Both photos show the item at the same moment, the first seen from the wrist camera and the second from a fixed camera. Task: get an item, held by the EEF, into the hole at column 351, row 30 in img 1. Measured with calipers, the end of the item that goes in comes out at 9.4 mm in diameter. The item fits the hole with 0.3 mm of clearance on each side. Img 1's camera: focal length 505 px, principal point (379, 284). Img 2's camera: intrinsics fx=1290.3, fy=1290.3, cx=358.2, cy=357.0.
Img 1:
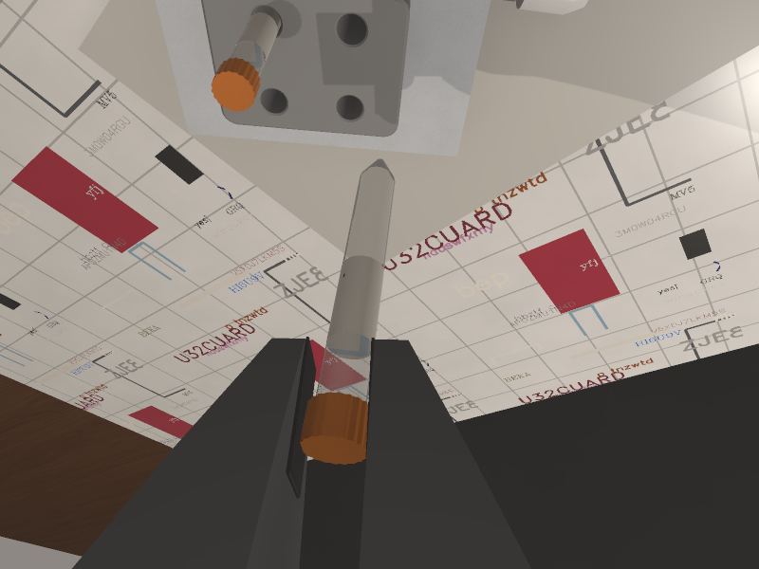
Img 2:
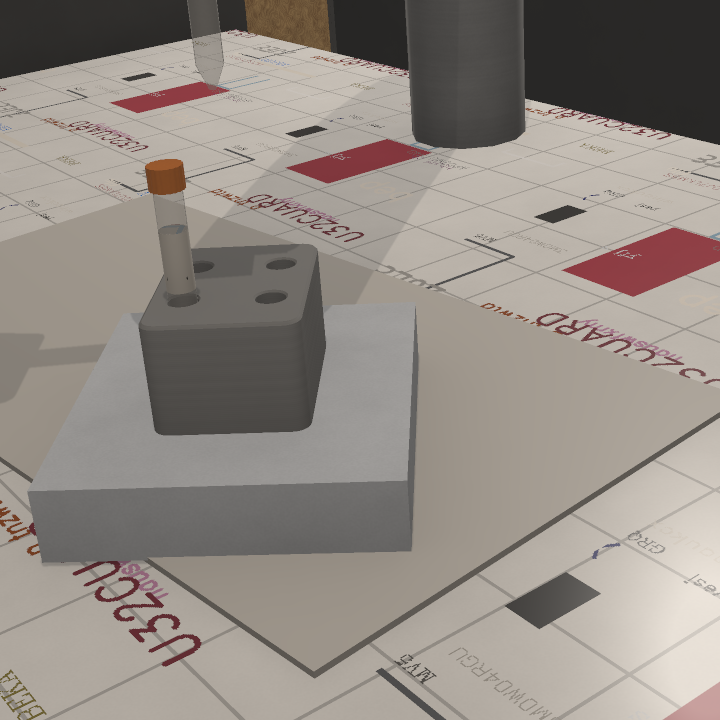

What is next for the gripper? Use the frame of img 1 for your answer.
Tilt the item's tail end 3° right, pivoting on its leading end. Move the item 14 mm left and 9 mm closer to the camera. Then slide it straight in.
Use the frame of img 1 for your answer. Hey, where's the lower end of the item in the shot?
(380, 162)
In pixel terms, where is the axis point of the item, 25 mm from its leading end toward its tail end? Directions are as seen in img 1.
(370, 223)
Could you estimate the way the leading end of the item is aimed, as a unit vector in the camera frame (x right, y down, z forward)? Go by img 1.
[0.10, -0.75, 0.65]
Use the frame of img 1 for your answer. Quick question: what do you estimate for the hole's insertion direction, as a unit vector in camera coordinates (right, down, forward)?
[0.05, -0.76, 0.65]
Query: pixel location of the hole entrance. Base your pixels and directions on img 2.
(197, 266)
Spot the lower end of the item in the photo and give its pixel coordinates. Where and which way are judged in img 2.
(213, 89)
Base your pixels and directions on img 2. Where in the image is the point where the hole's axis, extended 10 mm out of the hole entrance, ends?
(194, 239)
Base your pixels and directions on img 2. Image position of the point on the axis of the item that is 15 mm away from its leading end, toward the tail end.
(207, 44)
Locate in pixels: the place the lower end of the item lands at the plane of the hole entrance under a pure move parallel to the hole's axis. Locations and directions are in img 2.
(232, 251)
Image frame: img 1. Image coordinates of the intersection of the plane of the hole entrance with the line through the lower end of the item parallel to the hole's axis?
(388, 63)
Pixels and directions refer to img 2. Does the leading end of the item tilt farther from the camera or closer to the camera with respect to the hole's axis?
farther
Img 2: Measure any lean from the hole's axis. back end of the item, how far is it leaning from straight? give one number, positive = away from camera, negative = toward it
-3°
